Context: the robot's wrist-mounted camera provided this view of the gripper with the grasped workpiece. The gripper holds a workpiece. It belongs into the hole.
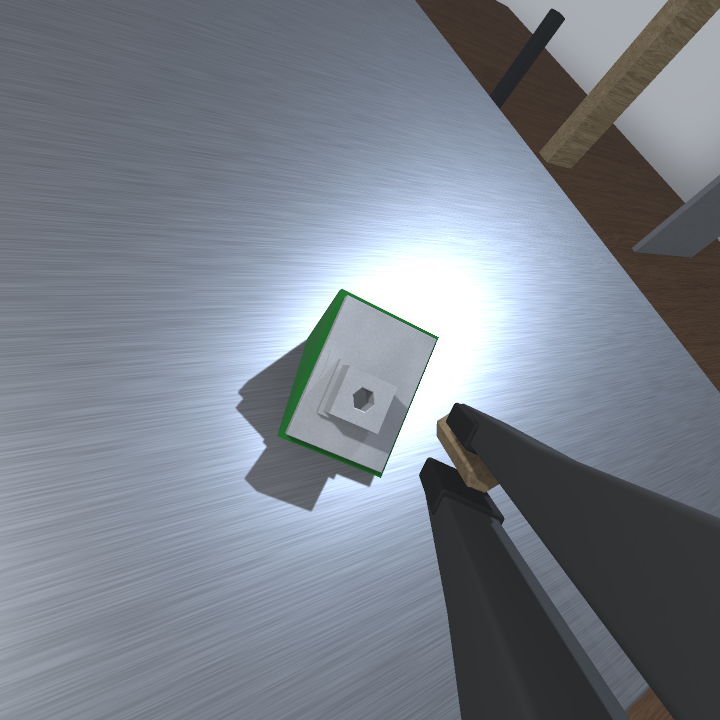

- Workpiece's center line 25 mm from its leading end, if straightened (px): (493, 438)
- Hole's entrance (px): (364, 399)
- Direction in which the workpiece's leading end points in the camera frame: [-0.14, -0.33, 0.93]
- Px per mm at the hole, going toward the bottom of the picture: 2.3
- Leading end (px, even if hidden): (450, 426)
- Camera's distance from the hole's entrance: 22.0 cm
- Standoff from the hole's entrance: 70.1 mm
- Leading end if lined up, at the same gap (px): (430, 417)
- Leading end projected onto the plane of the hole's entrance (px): (378, 405)
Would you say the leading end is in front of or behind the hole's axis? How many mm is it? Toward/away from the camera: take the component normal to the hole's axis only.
Behind, 7.0 mm
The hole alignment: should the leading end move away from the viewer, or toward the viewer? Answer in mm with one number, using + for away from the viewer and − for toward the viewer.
-7.0
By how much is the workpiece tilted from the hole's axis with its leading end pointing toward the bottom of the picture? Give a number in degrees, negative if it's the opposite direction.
-21
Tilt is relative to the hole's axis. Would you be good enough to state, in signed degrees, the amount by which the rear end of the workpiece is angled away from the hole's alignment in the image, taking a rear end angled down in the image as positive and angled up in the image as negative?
+21°
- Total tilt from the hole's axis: 21°
